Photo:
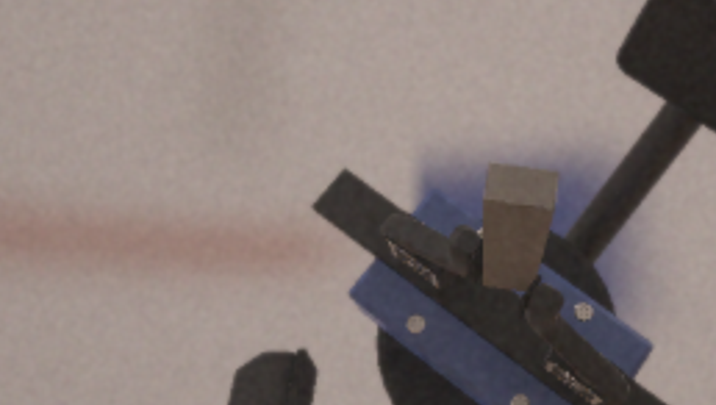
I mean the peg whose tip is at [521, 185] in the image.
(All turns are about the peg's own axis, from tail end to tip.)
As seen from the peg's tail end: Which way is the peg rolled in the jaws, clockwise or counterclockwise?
clockwise
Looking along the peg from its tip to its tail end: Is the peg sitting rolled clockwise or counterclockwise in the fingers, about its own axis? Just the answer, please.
counterclockwise
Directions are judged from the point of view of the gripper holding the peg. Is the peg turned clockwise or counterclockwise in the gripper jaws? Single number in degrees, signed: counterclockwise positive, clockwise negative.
-28
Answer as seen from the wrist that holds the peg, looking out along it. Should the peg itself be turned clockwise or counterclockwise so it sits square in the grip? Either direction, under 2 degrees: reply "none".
counterclockwise
